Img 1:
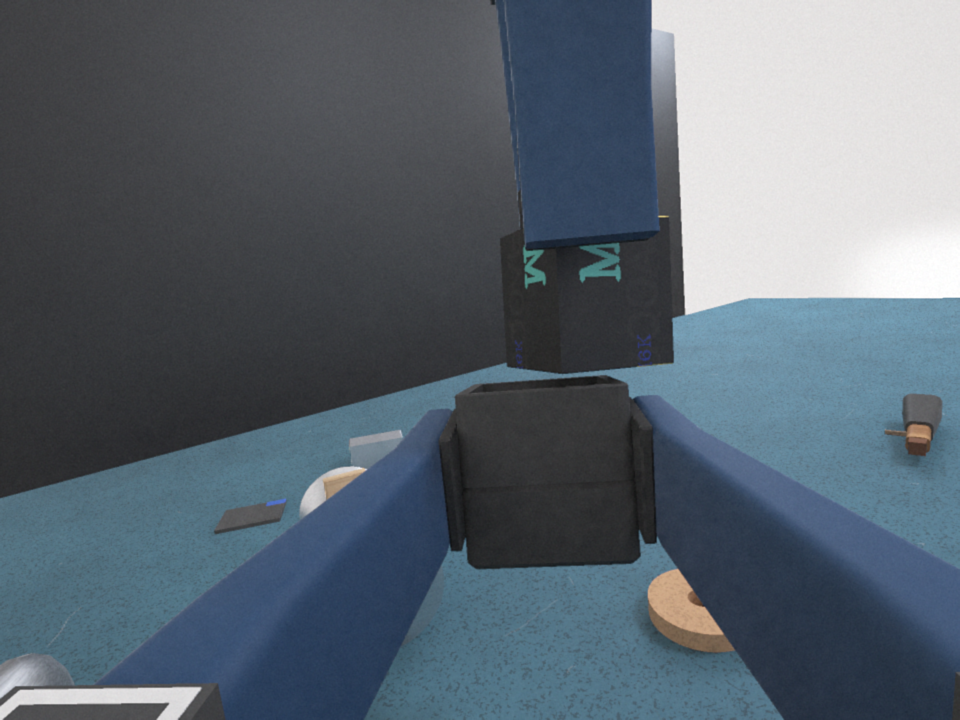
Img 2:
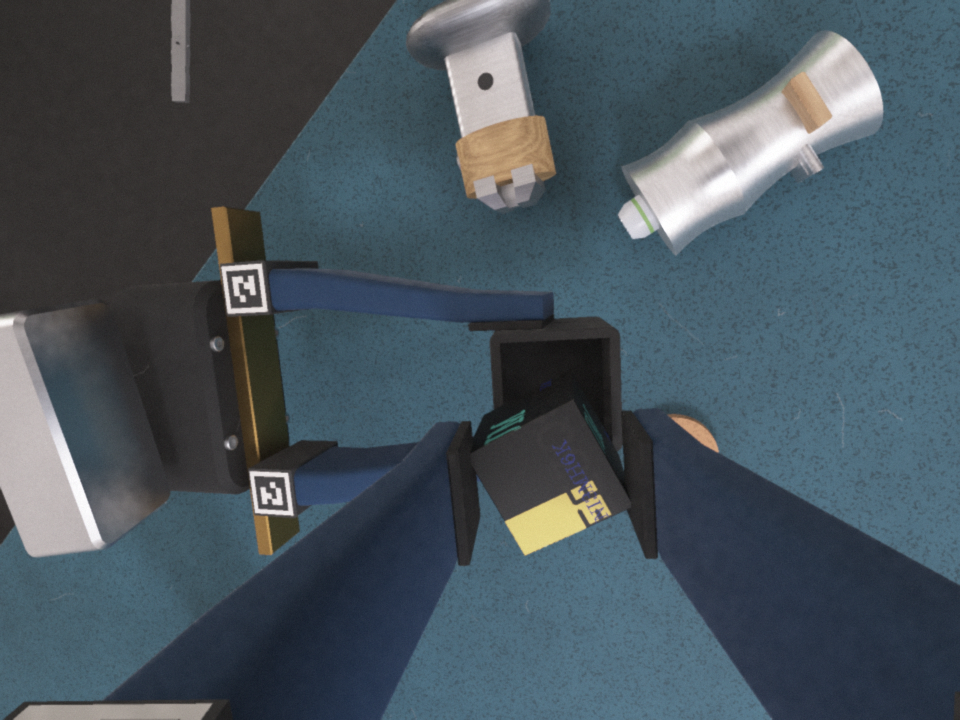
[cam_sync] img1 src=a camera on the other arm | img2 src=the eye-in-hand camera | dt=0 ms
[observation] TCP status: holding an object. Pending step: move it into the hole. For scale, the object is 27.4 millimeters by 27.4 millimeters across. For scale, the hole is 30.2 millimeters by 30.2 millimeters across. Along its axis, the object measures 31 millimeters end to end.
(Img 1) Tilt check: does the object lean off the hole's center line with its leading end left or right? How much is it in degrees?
2° left
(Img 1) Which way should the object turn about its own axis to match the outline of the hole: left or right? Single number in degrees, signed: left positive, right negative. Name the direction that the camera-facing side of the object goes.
+26
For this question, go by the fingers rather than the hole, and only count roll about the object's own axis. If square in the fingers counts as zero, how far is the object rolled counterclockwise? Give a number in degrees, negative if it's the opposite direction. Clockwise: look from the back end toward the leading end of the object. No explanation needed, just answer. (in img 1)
+25
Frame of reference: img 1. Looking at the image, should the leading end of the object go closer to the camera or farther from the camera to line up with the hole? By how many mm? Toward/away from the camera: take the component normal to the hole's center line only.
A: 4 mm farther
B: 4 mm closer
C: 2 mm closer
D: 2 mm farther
D
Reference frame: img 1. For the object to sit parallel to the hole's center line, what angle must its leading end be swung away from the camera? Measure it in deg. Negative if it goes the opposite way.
-3
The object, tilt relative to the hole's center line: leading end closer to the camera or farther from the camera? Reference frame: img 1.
farther
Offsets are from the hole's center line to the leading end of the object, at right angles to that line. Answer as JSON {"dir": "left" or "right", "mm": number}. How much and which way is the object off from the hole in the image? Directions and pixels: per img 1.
{"dir": "right", "mm": 11}
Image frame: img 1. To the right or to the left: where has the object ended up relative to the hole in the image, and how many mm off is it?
To the right, 11 mm
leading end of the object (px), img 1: x=585, y=365
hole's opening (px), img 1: x=539, y=383
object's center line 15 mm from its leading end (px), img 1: x=582, y=300
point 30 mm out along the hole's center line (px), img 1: x=530, y=256
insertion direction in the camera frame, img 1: [0.08, 1.00, 0.01]
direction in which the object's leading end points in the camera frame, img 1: [0.06, 1.00, 0.06]
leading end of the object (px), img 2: x=550, y=434
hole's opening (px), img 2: x=556, y=393
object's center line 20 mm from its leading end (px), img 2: x=549, y=461
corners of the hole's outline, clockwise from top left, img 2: x=499, y=343, x=609, y=337, x=612, y=443, x=505, y=446
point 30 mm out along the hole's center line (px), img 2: x=561, y=423
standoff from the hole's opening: 4 mm
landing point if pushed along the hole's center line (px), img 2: x=550, y=430
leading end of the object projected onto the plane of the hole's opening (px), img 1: x=586, y=381
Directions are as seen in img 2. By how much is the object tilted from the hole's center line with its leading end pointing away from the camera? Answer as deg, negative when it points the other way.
-1
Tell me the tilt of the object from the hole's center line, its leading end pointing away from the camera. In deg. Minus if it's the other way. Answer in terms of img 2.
-1
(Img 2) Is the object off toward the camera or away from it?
away
